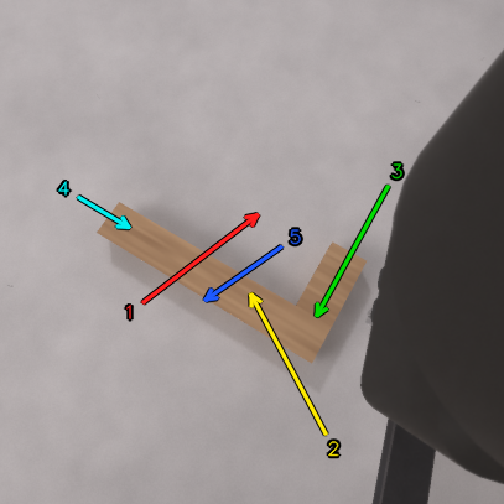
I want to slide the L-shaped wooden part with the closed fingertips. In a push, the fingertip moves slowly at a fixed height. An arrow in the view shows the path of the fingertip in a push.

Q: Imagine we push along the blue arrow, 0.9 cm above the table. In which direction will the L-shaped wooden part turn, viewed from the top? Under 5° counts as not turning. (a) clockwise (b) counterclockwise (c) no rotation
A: c
